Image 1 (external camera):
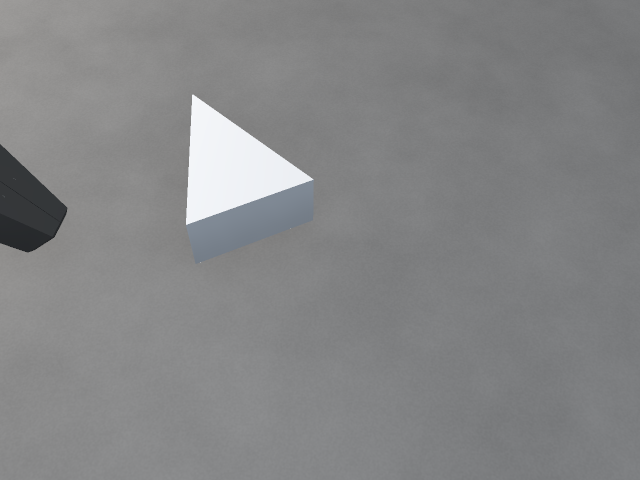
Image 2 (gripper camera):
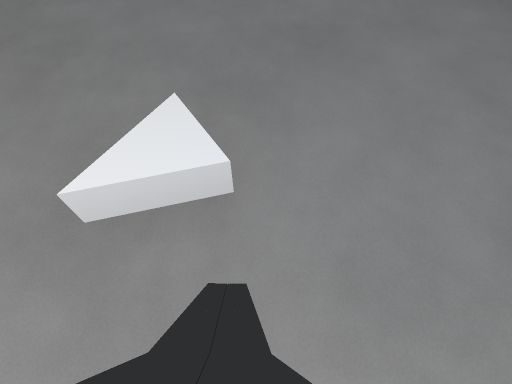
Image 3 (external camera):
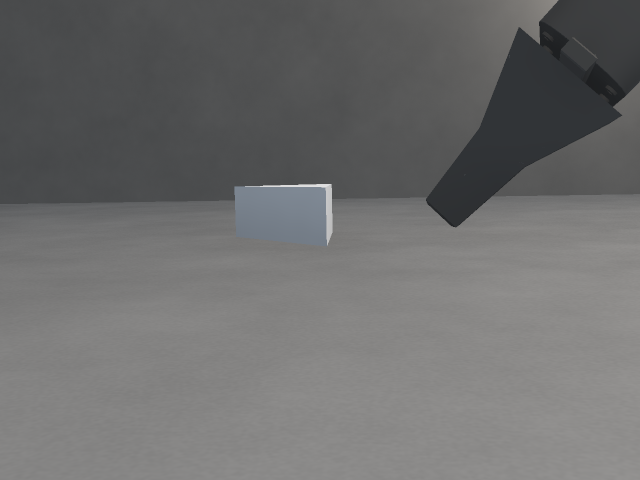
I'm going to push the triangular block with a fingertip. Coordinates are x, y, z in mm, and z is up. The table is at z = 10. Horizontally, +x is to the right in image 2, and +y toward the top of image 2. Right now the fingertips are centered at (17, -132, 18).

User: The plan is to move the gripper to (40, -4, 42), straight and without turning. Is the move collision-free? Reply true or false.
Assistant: true
